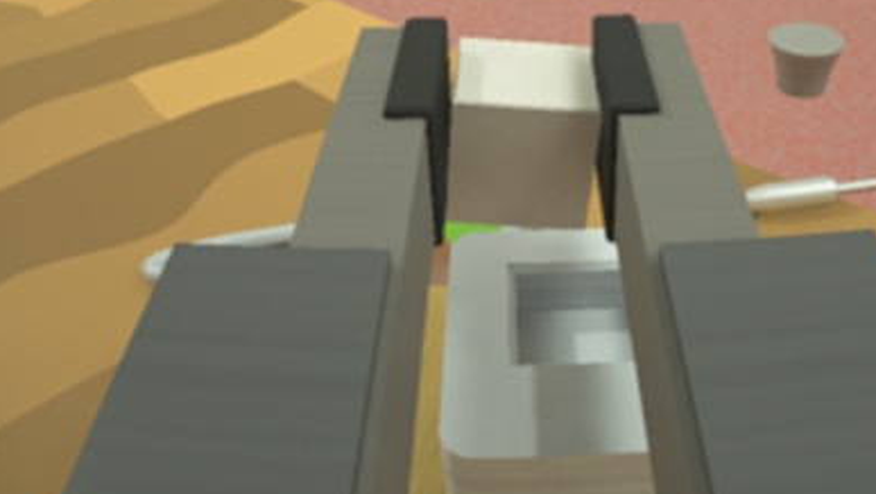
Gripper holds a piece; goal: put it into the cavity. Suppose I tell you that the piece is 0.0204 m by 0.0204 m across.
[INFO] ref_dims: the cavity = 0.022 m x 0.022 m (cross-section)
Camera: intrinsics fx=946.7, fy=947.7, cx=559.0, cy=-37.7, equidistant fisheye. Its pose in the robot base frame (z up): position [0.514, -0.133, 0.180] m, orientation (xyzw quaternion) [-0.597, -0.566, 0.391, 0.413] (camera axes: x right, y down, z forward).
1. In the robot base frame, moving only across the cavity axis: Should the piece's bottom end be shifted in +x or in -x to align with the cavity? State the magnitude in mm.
10 mm +x

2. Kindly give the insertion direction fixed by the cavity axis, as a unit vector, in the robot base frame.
[0.00, 0.00, -1.00]

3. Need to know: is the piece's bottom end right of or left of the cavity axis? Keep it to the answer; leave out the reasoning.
Left

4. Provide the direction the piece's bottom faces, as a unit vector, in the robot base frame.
[0.00, -0.10, -1.00]

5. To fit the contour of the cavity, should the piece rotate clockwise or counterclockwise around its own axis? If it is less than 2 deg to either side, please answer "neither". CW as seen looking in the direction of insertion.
neither

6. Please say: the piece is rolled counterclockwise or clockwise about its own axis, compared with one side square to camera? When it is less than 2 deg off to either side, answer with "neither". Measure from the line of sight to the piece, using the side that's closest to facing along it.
Counterclockwise

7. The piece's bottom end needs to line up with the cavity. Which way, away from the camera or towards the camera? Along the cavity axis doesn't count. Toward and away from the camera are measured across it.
Towards

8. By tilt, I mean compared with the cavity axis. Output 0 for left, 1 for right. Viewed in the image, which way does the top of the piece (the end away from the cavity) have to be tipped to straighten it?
0

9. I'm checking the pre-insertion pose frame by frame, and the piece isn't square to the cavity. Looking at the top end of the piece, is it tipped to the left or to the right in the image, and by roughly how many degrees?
To the right, about 6°

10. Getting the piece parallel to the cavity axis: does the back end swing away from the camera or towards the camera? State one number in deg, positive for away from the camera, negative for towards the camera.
0

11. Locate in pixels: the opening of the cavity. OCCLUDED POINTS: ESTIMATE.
(586, 309)

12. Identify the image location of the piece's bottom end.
(515, 189)

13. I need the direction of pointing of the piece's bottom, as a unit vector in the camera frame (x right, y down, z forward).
[-0.10, 0.93, 0.35]

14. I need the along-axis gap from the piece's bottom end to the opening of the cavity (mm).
16

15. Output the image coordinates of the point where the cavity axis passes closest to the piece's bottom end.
(588, 226)

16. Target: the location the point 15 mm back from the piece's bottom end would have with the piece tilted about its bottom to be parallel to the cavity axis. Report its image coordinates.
(513, 105)

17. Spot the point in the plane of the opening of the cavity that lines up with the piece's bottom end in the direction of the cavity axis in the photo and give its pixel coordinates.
(517, 270)

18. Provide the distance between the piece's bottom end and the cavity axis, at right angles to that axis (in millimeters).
15
